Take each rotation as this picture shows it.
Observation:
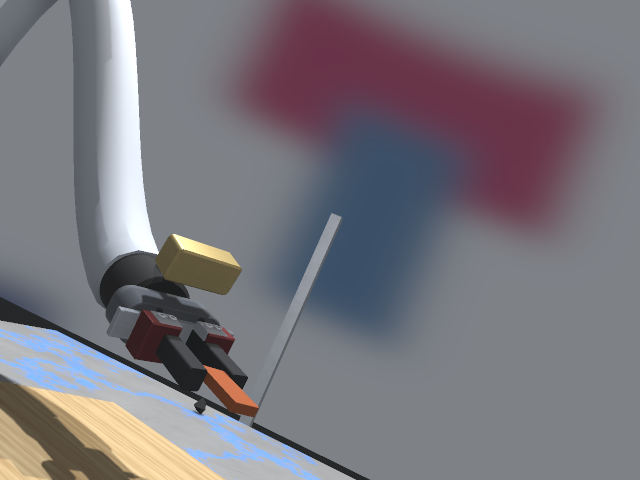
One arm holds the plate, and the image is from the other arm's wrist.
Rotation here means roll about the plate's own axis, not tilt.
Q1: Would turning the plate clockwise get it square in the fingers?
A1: No
